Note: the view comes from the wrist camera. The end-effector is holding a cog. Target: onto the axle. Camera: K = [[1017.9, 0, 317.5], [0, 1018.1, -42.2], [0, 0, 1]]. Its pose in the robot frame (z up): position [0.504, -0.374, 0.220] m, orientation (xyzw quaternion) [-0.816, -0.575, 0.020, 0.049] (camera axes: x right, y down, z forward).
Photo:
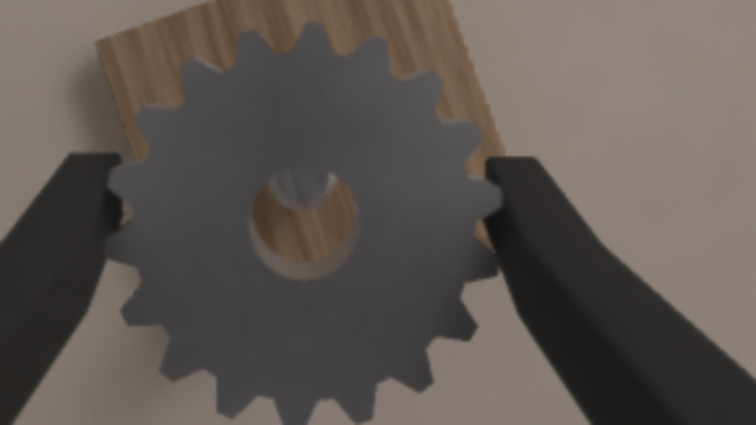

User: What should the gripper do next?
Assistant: It's lined up and straight, so push it straight on.

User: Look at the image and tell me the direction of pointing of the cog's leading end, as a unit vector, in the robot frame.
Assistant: [0.01, 0.00, -1.00]

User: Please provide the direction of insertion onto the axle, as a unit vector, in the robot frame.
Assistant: [0.00, 0.00, -1.00]
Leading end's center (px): (303, 210)
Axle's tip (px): (301, 176)
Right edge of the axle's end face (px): (328, 176)
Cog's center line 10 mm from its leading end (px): (304, 222)
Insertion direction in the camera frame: [-0.02, 0.10, 0.99]
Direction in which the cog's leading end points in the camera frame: [-0.02, 0.11, 0.99]
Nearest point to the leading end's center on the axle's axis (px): (304, 210)
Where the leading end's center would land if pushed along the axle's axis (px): (301, 176)
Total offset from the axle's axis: 0 mm
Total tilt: 0°
